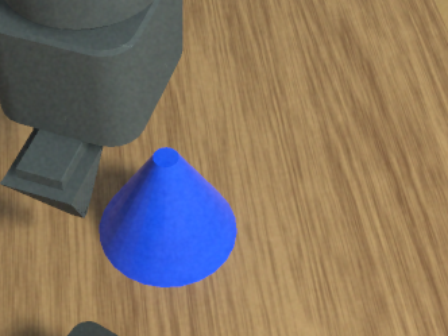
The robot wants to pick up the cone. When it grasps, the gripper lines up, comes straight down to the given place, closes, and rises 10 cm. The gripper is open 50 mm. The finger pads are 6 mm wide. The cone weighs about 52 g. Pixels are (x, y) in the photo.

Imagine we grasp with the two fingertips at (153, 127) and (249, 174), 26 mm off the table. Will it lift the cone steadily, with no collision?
No
